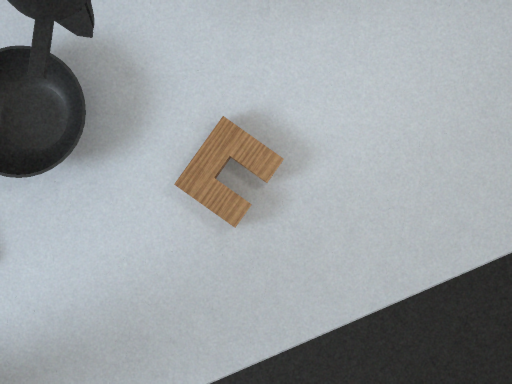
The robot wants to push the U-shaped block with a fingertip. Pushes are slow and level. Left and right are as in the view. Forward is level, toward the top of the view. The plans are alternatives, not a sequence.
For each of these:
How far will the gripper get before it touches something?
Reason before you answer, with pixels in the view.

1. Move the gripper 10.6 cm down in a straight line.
Path of the gripper's tip: (86, 29) to (115, 60)
Height above the table: 9.6 cm to -1.0 cm
After 9.6 cm, a finger hits the table at (118, 59).
Answer: About 9.6 cm

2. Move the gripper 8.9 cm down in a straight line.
Path of the gripper's tip: (86, 29) to (111, 55)
Height above the table: 9.6 cm to 0.7 cm
Nothing is in the way.
Answer: All the way

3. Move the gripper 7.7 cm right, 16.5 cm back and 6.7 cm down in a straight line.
Path of the gripper's tip: (86, 29) to (183, 215)
Height above the table: 9.6 cm to 2.9 cm
Nothing is in the way.
Answer: All the way

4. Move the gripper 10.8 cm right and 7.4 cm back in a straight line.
Path of the gripper's tip: (86, 29) to (208, 113)
Height above the table: 9.6 cm to 9.6 cm
Nothing is in the way.
Answer: All the way
